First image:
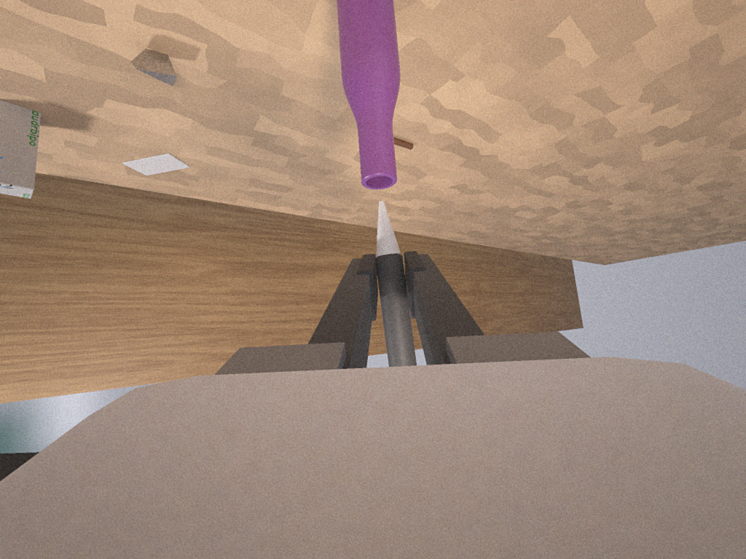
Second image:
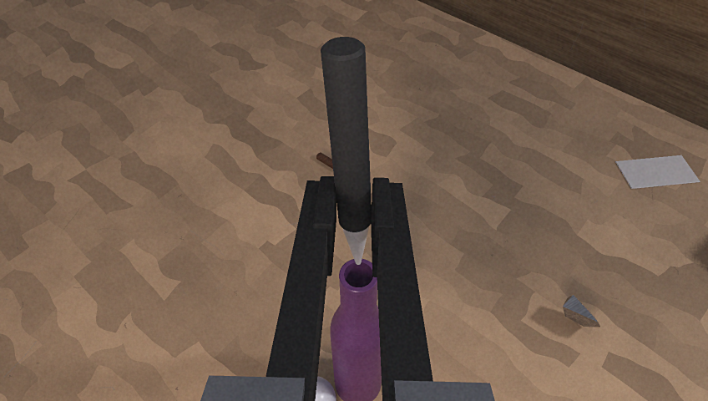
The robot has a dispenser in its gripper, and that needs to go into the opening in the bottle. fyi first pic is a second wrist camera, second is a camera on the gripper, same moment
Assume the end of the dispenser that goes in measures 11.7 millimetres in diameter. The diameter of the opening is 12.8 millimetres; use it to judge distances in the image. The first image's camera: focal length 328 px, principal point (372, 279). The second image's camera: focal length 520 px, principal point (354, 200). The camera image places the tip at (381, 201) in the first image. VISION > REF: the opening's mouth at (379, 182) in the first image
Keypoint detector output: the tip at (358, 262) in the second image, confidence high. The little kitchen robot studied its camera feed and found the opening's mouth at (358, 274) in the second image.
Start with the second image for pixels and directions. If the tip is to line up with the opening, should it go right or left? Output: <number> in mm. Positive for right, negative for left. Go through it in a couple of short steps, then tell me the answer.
Tip at (358, 262), opening at (358, 274)
Gap along the axis ≈ 9.7 mm
Pushed straight in, it lands at (358, 274)
Its miss has a component of 0.4 px left
Scale that way ≈ 2.29 px/mm
Offset = 0.4 / 2.29 = 0.2 mm
Answer: 0.2
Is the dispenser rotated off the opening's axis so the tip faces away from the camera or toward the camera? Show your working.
If it were straight, the dispenser would be seen about 32° from end-on
It's seen about 38° from end-on
Its tail end leans 38 - 32 = 6° away from the camera, so its tip points toward the camera
Answer: toward
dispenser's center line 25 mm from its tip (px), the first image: (388, 253)
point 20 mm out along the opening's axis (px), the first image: (382, 222)
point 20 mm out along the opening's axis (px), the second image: (358, 249)
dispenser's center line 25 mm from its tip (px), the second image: (355, 222)
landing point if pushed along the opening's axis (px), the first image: (379, 182)
